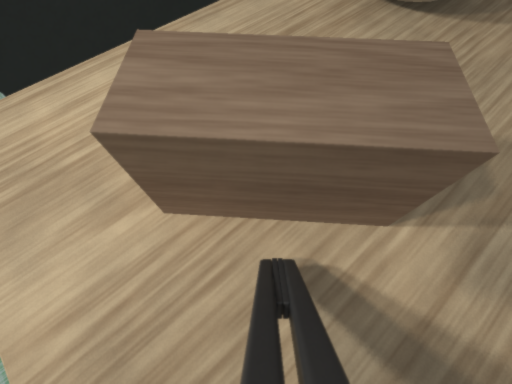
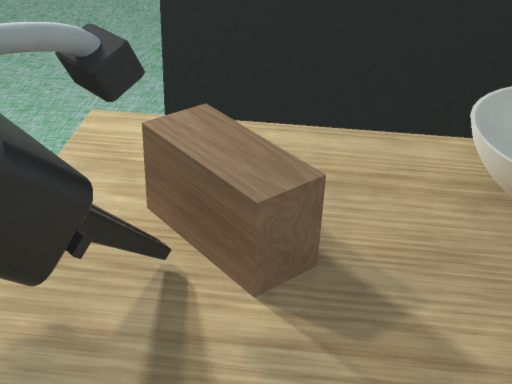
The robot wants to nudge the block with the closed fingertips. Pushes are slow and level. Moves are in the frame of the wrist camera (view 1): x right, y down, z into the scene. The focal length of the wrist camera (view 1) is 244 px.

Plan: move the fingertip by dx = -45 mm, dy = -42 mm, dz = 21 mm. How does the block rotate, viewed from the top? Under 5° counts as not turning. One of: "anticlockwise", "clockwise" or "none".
clockwise

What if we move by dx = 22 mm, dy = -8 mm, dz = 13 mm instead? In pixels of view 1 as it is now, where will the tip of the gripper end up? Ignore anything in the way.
(316, 241)

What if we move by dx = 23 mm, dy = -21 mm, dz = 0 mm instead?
(326, 219)
